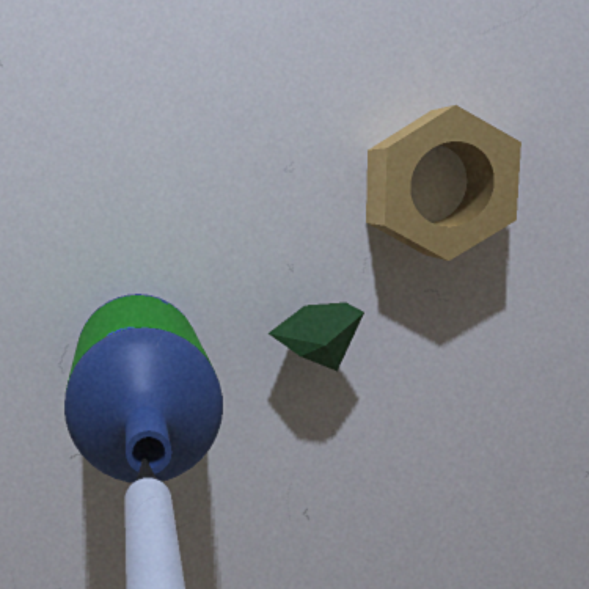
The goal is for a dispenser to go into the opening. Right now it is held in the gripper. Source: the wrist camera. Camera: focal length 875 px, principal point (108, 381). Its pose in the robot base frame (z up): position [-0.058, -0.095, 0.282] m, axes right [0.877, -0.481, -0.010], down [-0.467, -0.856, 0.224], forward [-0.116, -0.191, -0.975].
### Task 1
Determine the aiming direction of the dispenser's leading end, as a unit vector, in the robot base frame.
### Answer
[0.01, 0.02, -1.00]
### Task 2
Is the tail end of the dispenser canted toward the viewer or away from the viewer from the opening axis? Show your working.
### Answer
If it were straight, the dispenser would be seen about 18° from end-on
It's seen about 20° from end-on
Its tail end leans 20 - 18 = 2° away from the viewer, so its leading end points toward the viewer
So: away
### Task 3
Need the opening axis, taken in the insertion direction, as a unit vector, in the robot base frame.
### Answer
[0.00, 0.00, -1.00]
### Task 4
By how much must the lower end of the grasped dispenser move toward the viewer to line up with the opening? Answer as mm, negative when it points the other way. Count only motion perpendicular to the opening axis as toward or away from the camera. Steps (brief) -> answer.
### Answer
Leading end at (144, 461), opening at (148, 452)
Gap along the axis ≈ 6.0 mm
Pushed straight in, it lands at (143, 452)
Its miss has a component of 0.6 px toward the viewer
Scale that way ≈ 4.56 px/mm
Offset = 0.6 / 4.56 = 0.1 mm
So: -0.1
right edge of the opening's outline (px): (165, 450)
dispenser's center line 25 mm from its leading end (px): (148, 509)
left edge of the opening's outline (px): (132, 454)
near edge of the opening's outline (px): (147, 436)
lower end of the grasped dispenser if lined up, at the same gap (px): (149, 461)
